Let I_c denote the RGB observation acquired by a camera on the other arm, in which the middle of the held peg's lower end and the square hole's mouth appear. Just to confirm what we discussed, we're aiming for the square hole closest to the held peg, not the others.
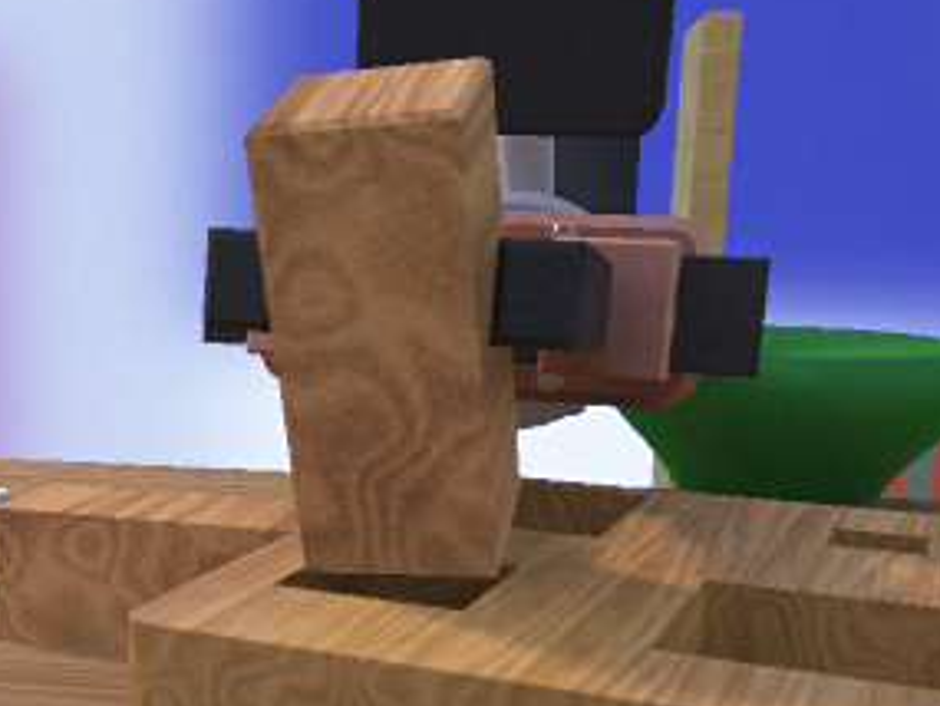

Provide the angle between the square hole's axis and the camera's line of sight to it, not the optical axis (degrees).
76°
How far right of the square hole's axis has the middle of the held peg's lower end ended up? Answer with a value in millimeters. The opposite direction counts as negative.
2.6
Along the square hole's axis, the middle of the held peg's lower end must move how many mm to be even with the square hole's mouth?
5.4 mm
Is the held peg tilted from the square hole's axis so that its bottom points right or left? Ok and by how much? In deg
right, 7°
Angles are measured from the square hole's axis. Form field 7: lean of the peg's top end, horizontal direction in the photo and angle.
Left, 7°
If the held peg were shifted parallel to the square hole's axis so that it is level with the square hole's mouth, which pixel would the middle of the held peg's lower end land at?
x=415, y=565
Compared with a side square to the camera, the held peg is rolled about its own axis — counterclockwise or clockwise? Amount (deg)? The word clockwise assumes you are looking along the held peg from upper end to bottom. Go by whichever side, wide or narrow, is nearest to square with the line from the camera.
clockwise, 13°
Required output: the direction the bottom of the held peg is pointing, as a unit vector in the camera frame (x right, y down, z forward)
[0.18, 0.88, 0.45]
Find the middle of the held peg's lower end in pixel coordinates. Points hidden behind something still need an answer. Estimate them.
x=416, y=534
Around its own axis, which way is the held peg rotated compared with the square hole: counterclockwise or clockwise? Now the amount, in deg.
counterclockwise, 9°
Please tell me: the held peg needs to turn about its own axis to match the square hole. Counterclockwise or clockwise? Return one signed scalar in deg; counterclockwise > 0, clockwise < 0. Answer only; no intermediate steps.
-9
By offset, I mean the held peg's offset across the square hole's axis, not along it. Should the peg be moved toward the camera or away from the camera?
toward the camera
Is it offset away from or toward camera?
Away
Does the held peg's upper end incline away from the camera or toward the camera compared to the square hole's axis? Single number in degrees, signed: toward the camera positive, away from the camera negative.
17
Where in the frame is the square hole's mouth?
x=399, y=575
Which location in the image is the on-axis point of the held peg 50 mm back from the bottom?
x=386, y=248
